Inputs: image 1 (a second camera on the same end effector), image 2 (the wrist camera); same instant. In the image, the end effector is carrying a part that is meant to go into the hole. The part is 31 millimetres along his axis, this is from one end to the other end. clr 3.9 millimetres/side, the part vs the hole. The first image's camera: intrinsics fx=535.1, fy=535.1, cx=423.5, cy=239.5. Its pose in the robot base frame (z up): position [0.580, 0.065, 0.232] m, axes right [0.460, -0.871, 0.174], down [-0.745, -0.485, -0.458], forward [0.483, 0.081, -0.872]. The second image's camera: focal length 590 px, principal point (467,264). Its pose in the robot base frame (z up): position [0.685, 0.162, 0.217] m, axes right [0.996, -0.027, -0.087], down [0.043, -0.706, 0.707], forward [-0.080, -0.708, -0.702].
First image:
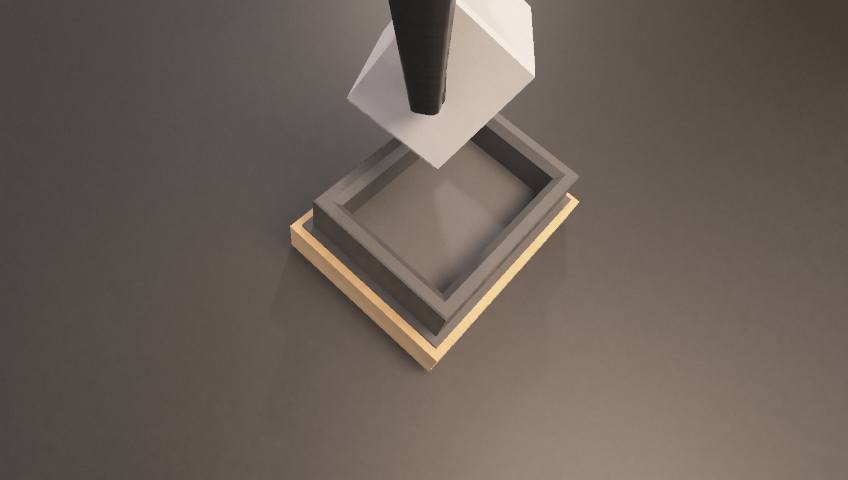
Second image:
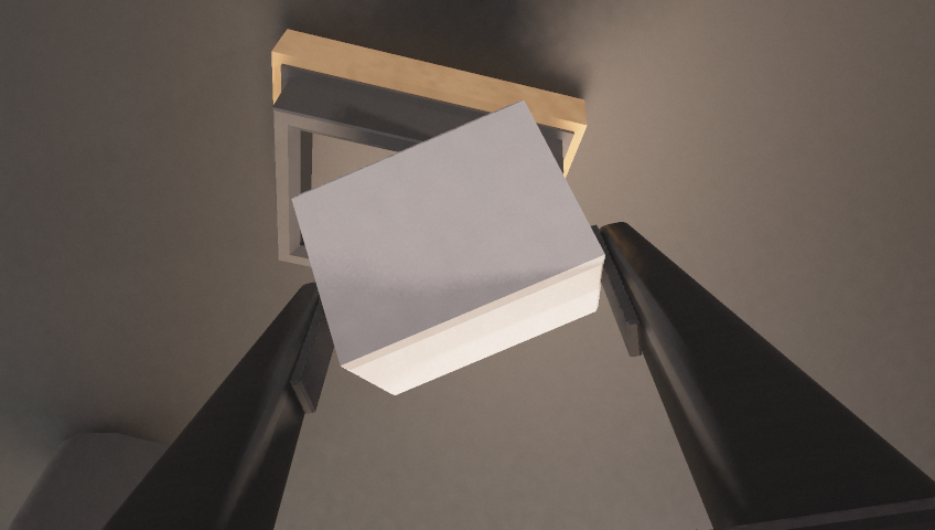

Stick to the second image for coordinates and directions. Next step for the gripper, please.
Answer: Tilt the part's back end 29° left and 14° towards the camera, pivoting on its leading end. Turn it 25° clockwise, as seen from its back end. Move the part 22.1 mm away from the camera. Then slide it straight in.

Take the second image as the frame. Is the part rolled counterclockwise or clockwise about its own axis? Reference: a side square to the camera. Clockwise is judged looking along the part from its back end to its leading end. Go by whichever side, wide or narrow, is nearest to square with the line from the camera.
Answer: counterclockwise
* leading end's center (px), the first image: (406,96)
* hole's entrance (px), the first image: (455,187)
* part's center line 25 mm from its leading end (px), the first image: (475,18)
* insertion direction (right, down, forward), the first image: [-0.17, 0.46, 0.87]
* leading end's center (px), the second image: (423,183)
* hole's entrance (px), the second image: (406,221)
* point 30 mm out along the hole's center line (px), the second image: (380,327)
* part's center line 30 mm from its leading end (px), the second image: (484,332)
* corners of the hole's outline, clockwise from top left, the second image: (297,135), (532,188), (494,291), (297,250)
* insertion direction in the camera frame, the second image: [0.09, -0.71, 0.70]
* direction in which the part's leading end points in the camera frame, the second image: [-0.35, -0.85, 0.39]
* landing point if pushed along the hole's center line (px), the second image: (433,142)
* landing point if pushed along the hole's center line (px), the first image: (398,130)
